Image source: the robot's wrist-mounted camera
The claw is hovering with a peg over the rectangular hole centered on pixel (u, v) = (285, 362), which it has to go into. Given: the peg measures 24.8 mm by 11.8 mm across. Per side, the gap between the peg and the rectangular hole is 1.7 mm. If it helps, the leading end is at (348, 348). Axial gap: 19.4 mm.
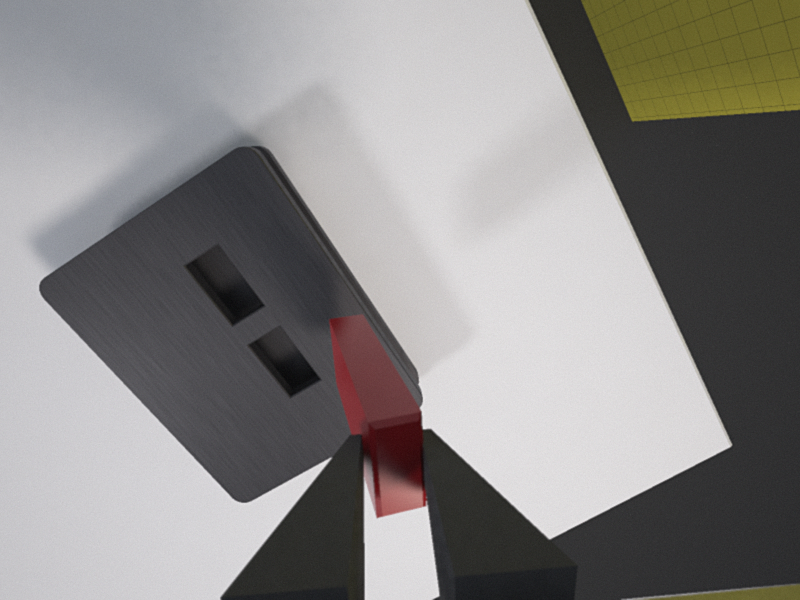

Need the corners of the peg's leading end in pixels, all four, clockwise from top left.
(332, 320), (359, 316), (364, 374), (338, 378)

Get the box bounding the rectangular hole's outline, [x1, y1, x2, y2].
[248, 326, 320, 397]

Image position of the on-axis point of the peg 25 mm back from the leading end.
(361, 378)

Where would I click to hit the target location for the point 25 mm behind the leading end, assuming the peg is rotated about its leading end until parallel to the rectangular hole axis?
(345, 383)

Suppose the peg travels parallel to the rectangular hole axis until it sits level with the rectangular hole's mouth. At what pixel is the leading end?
(351, 327)

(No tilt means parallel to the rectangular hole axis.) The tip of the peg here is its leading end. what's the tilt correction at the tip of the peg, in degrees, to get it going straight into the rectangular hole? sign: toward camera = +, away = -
+6°

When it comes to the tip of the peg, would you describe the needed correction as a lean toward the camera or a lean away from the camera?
Toward

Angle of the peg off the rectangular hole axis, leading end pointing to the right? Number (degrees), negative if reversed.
-10

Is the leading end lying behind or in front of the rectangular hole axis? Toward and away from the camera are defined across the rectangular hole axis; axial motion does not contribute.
In front

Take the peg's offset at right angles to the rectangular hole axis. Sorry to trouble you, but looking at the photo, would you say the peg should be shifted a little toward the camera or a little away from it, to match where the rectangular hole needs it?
away

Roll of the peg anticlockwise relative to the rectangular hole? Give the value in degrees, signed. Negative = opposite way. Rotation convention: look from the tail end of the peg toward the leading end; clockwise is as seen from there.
-28

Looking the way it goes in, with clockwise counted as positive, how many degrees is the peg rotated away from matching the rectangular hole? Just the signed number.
+28
